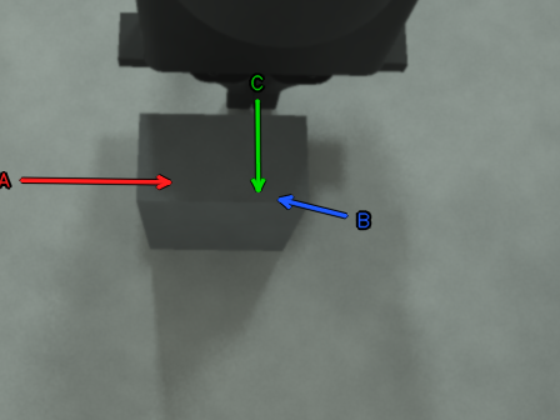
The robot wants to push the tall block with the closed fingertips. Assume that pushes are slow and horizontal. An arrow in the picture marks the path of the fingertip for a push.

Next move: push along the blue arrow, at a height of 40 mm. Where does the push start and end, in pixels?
From [345, 215] to [280, 199]

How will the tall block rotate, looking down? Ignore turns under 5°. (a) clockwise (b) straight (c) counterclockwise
b
